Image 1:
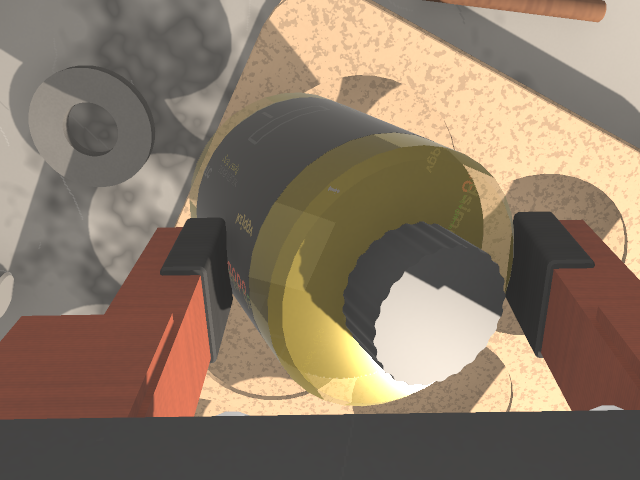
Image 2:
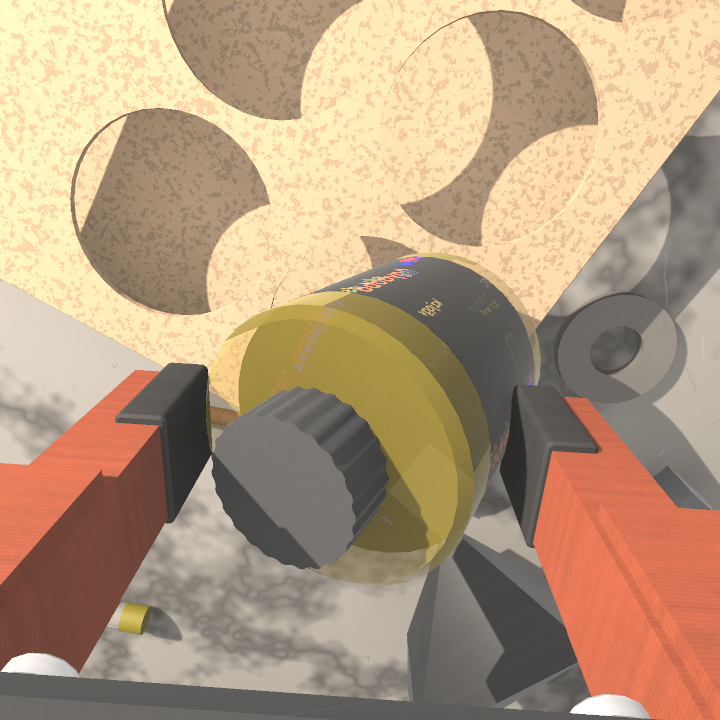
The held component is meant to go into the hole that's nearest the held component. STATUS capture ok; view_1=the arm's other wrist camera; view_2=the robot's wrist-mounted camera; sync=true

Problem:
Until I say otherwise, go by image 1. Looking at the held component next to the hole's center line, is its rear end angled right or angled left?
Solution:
right

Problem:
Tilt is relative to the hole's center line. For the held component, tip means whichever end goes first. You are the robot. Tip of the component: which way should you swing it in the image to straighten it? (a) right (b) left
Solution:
a

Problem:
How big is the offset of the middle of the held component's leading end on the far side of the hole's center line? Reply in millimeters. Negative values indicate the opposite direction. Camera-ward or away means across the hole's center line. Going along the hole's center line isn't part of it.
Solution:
+1

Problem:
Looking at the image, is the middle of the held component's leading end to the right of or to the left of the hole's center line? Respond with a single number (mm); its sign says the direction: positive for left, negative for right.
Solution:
+21

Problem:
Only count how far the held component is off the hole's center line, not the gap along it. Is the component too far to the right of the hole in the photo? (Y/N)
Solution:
N

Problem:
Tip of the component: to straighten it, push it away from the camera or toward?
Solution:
Toward

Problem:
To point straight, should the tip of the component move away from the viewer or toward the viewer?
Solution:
toward

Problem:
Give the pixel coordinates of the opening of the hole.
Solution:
(359, 173)

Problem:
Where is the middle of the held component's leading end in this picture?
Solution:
(288, 193)

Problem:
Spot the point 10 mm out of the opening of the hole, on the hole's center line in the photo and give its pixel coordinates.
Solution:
(361, 184)

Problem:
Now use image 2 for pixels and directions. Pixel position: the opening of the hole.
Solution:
(363, 332)

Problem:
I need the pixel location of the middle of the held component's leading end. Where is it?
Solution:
(436, 353)

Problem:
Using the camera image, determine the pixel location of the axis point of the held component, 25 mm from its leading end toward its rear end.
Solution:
(400, 385)

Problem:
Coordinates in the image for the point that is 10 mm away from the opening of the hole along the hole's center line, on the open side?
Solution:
(362, 343)

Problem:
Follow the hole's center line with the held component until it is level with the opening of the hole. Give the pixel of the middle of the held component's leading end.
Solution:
(431, 335)

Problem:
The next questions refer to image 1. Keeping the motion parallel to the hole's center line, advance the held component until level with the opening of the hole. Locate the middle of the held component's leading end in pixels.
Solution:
(291, 175)
